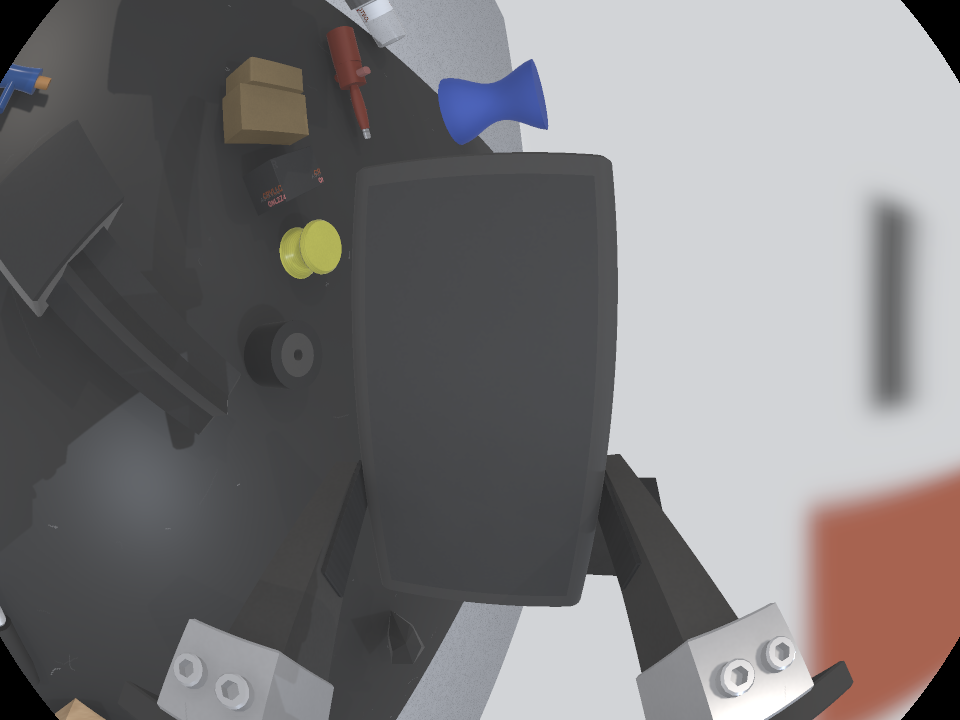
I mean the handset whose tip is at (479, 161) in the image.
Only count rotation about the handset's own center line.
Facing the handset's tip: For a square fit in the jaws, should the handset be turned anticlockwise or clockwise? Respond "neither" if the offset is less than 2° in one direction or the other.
anticlockwise
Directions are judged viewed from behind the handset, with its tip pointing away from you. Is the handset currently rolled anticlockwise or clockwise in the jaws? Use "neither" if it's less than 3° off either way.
anticlockwise
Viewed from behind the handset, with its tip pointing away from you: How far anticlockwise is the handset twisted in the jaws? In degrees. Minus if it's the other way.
8
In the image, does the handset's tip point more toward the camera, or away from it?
away
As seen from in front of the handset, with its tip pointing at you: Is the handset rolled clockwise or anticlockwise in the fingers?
clockwise
